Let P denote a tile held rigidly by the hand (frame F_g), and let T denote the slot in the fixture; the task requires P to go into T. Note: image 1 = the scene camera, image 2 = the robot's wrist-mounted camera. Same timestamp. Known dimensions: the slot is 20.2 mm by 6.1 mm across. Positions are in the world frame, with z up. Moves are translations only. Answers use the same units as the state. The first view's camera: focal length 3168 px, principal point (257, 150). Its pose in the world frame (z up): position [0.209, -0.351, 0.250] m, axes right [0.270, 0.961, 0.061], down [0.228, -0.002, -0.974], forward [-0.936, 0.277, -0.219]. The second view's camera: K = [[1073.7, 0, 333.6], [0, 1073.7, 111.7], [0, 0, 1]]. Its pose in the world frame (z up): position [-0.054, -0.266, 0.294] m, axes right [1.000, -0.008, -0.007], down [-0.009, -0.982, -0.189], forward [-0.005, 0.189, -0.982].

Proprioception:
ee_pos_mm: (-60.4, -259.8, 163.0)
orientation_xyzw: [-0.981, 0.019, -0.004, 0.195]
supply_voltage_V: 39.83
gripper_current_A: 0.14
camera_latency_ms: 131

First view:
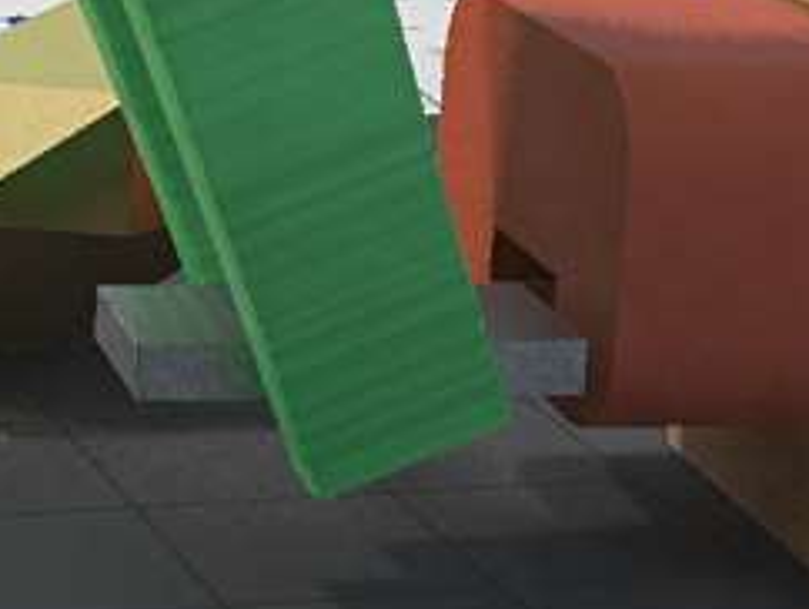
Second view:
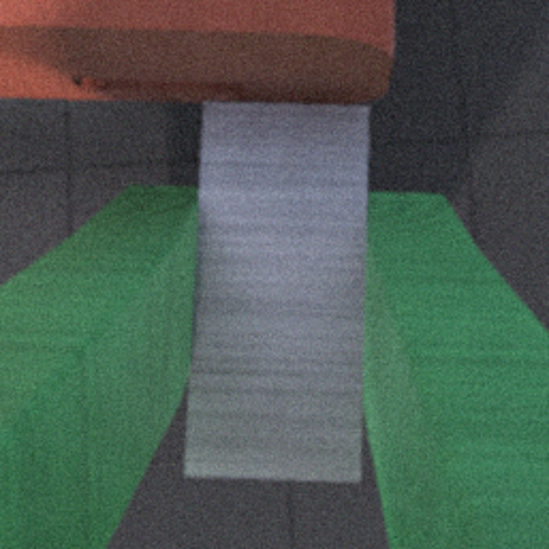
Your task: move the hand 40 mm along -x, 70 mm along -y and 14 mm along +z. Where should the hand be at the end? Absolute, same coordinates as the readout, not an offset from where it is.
(-100.4, -329.8, 177.0)
